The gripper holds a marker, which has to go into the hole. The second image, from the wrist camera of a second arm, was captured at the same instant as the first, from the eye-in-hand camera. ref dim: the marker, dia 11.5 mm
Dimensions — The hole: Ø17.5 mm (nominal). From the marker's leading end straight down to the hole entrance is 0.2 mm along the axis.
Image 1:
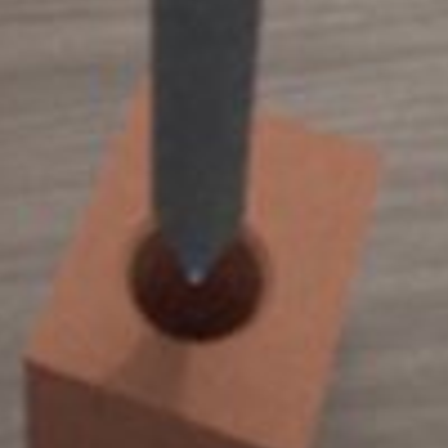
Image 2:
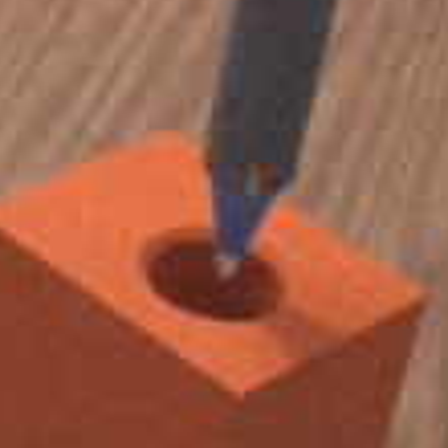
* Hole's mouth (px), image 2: [219, 273]
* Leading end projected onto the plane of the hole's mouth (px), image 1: [195, 279]
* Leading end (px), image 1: [195, 278]
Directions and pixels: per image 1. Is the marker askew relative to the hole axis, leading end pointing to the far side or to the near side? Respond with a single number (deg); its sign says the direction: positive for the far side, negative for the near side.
1
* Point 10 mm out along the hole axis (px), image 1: [201, 231]
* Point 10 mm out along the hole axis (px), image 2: [234, 205]
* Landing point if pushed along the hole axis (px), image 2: [224, 276]
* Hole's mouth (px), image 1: [196, 273]
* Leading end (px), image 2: [224, 274]
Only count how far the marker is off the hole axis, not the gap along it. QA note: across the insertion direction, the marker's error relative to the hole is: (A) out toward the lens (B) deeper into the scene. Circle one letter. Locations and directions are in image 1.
A
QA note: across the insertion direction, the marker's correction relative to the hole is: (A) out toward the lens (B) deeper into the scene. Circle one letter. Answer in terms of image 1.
B
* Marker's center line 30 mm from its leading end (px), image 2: [269, 69]
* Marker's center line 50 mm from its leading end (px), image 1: [204, 37]
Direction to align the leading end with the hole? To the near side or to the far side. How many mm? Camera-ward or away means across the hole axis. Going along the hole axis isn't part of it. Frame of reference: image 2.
Far side, 0.4 mm
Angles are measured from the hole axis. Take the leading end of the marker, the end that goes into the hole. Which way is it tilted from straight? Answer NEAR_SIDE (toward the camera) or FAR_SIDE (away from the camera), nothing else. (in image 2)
FAR_SIDE
